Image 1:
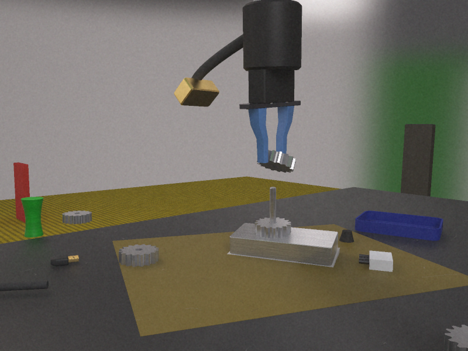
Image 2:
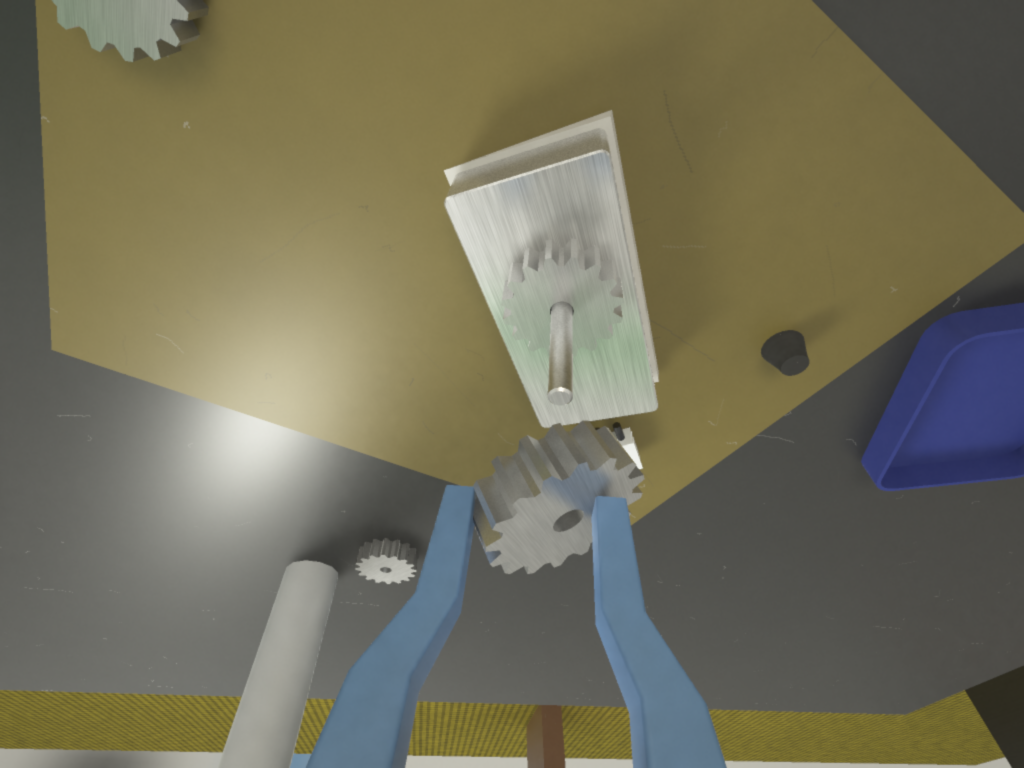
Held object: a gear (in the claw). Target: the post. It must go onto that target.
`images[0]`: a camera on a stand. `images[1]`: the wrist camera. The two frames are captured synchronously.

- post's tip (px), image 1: (272, 187)
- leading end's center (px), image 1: (275, 166)
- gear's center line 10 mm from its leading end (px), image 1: (276, 159)
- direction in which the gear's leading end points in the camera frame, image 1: [-0.25, 0.95, -0.19]
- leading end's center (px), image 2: (545, 481)
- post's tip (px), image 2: (560, 398)
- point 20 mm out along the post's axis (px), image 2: (559, 446)
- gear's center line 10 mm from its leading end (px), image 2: (561, 508)
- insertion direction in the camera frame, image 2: [0.08, -0.70, 0.71]
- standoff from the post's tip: 29 mm
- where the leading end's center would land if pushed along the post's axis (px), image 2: (548, 409)
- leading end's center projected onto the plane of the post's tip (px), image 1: (275, 188)
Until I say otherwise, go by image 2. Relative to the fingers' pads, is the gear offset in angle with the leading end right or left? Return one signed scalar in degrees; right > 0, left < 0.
-28
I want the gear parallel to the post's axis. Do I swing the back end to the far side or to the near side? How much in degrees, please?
far side, 1 degree
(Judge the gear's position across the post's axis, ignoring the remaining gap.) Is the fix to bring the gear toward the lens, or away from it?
Toward the lens, 6 mm.
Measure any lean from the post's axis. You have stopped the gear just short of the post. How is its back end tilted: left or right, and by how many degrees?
Right, 28°
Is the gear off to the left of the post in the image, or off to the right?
It's off to the left.
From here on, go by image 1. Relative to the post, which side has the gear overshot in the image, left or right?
Right
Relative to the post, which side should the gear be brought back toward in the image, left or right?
Left
